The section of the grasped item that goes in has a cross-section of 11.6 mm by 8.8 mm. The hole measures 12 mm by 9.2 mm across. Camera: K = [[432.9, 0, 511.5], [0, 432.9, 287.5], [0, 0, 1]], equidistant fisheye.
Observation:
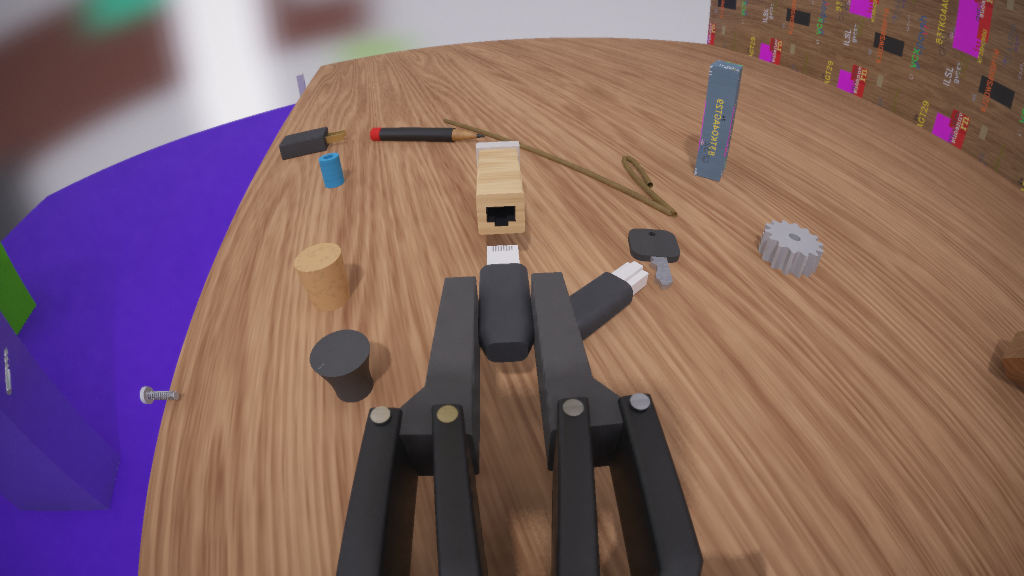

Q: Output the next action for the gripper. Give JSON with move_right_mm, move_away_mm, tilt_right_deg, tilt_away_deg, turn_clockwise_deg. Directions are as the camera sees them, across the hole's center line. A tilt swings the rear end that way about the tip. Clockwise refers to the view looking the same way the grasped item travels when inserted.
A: {"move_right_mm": 0.0, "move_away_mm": -0.2, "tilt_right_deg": 0, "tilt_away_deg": 0, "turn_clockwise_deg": 0}
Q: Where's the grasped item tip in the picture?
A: (502, 252)
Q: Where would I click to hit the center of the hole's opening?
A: (500, 214)
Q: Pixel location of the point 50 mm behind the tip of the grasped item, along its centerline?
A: (506, 348)
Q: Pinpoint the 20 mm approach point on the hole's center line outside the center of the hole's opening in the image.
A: (502, 238)
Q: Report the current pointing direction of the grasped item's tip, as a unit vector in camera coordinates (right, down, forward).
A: [-0.04, -0.63, 0.78]
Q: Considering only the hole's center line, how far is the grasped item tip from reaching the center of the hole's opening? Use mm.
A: 29.7 mm
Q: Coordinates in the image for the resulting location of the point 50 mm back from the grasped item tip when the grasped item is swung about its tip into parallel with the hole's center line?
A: (507, 348)
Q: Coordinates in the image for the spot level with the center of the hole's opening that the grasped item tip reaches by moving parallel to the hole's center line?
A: (500, 214)
